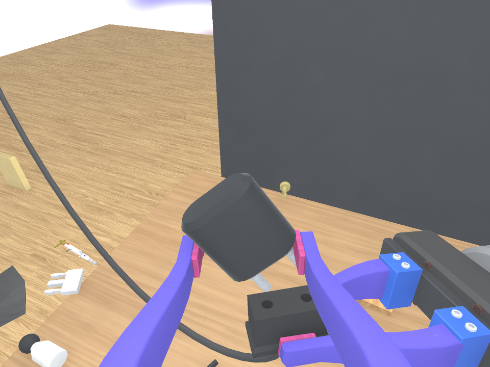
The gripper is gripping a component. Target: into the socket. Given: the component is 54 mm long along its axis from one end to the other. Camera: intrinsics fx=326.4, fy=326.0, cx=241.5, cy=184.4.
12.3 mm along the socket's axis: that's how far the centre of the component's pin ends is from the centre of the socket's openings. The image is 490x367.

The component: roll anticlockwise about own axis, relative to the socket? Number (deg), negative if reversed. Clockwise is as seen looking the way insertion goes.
-3
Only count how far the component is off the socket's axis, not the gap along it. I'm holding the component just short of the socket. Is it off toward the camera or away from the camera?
It's off away from the camera.
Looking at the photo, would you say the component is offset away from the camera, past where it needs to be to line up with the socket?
Yes
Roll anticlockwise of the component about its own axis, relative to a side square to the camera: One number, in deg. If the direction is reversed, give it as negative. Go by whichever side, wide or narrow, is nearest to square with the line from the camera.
-16
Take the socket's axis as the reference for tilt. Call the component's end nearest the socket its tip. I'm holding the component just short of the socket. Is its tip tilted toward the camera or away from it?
Away from the camera.
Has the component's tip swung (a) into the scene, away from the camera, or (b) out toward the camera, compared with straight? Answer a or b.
a
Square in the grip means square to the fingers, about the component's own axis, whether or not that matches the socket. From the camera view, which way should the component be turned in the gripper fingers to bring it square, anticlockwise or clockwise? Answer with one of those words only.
clockwise
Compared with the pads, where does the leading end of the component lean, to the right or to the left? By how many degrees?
right, 34 degrees
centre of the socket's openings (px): (287, 300)
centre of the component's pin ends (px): (284, 277)
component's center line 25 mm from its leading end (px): (253, 243)
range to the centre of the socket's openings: 16.4 cm
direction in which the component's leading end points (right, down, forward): [0.58, 0.70, 0.42]
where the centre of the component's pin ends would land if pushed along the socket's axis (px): (284, 298)
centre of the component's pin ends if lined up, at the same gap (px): (287, 279)
